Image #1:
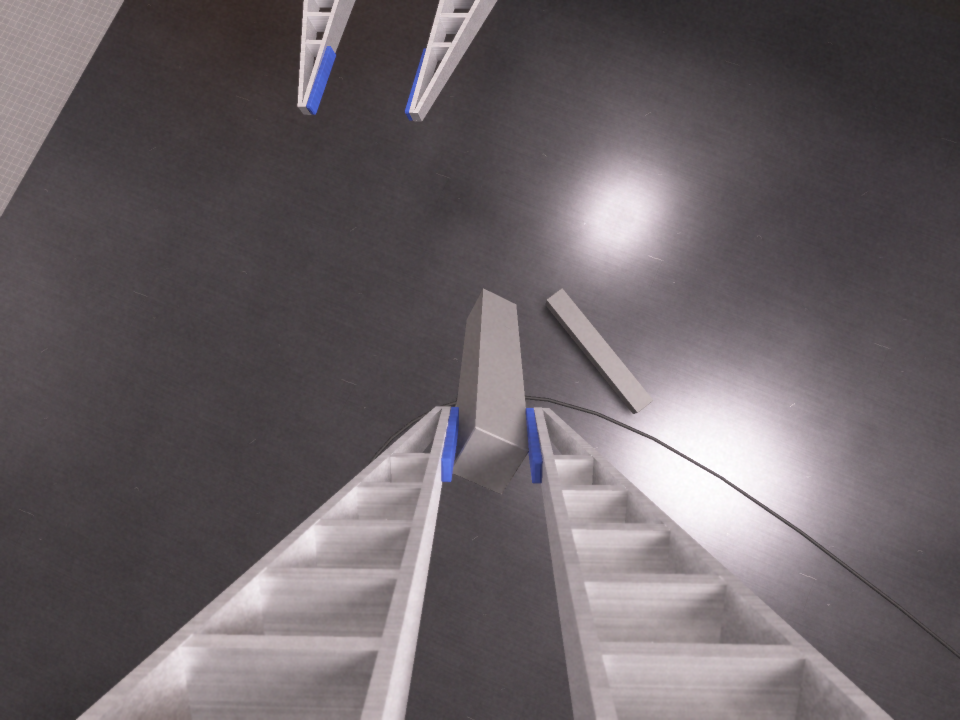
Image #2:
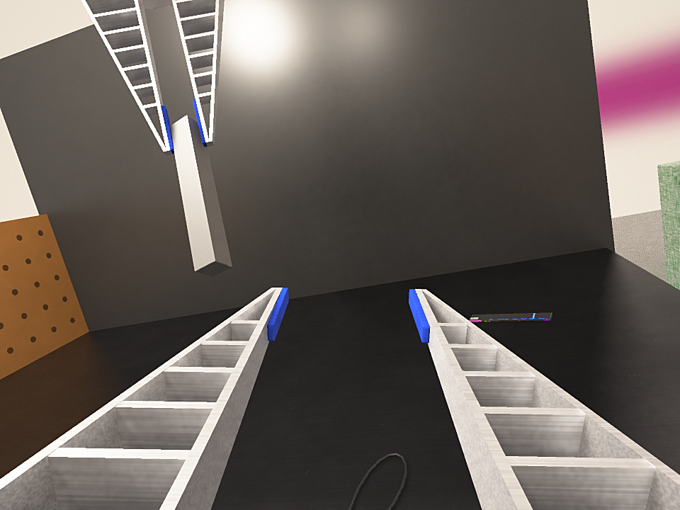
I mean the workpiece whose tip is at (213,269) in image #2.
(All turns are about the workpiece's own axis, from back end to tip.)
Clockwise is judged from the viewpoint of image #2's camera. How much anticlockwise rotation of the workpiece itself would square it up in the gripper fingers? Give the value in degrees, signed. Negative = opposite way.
-27
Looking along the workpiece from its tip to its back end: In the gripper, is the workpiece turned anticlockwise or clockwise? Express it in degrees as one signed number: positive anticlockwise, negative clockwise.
27
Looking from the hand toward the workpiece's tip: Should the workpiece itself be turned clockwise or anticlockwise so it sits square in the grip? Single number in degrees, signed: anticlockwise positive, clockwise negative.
27
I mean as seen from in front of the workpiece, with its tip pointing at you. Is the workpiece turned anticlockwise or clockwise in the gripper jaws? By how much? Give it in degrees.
Anticlockwise, 27°
